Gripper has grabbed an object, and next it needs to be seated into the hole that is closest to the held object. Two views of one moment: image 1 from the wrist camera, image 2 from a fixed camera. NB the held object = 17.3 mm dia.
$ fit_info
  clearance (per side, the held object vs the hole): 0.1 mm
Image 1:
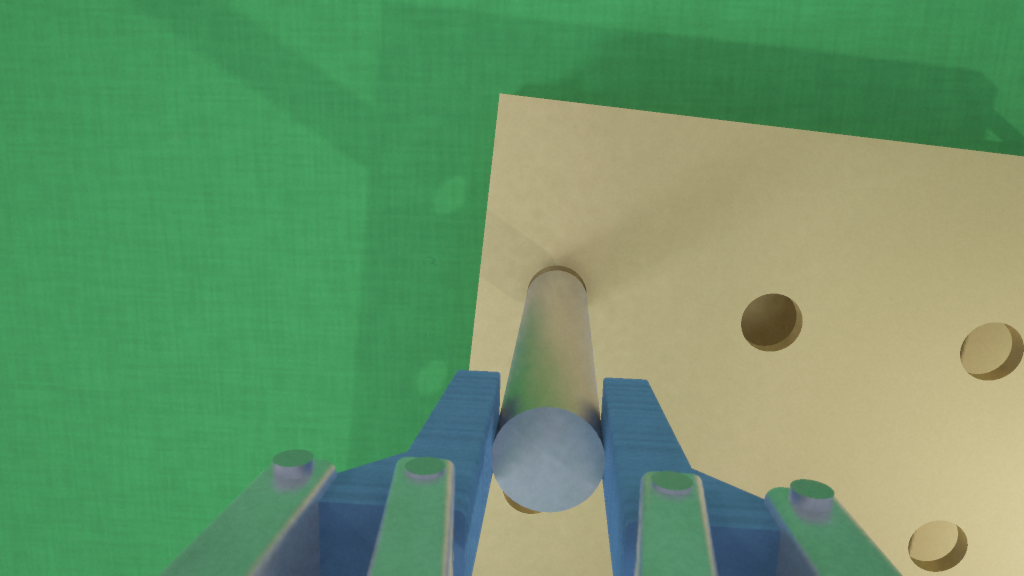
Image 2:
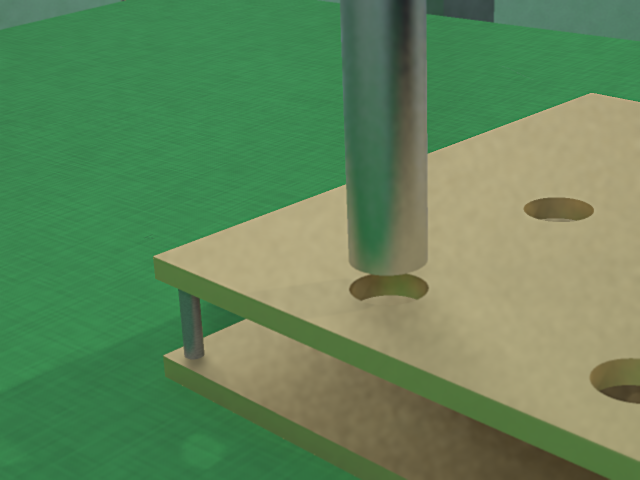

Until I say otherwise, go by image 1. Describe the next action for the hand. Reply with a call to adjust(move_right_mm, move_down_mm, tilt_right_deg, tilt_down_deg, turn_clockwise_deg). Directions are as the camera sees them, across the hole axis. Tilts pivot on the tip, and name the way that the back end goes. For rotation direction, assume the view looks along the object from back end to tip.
adjust(0.0, 0.0, 0, 0, 0)
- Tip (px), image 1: [556, 300]
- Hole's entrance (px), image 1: [556, 294]
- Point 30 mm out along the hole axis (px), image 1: [555, 321]
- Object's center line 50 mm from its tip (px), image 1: [553, 354]
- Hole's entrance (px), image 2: [388, 288]
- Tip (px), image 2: [388, 259]
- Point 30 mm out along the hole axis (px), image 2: [386, 158]
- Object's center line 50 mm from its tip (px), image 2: [383, 32]
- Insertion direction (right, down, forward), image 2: [0.04, 0.92, 0.38]
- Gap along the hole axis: 6.9 mm
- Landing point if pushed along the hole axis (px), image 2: [388, 288]
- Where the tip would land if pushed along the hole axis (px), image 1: [556, 294]
